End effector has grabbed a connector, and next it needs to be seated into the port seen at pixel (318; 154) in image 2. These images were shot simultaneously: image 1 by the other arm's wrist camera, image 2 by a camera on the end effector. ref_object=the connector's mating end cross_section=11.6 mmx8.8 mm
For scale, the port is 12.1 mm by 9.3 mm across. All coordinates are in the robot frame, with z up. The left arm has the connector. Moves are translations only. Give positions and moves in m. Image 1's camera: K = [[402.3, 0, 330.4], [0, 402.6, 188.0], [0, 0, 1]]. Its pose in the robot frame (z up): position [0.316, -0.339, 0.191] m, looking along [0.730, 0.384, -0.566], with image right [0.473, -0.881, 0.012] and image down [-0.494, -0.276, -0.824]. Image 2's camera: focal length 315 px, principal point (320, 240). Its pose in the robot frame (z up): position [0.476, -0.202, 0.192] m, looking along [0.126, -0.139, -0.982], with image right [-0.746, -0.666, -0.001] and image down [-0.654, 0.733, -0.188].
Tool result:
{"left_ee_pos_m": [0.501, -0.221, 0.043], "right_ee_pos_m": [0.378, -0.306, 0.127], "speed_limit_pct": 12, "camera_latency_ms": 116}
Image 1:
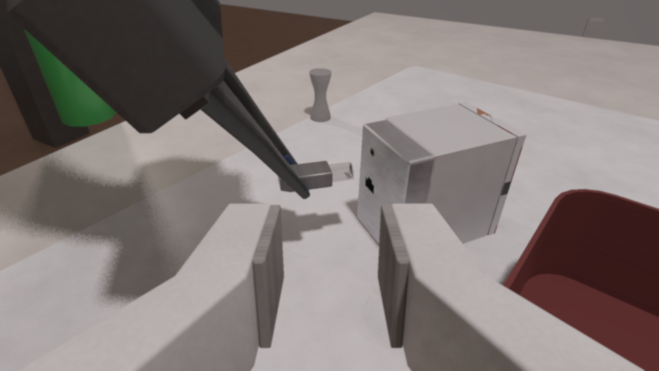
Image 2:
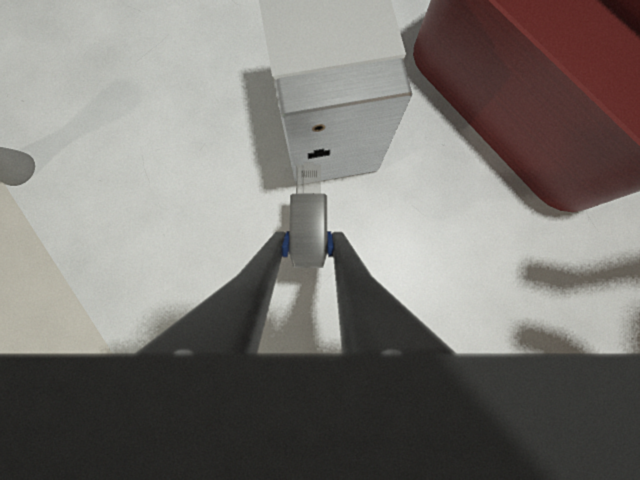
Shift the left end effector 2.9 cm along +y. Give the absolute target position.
[0.501, -0.192, 0.043]
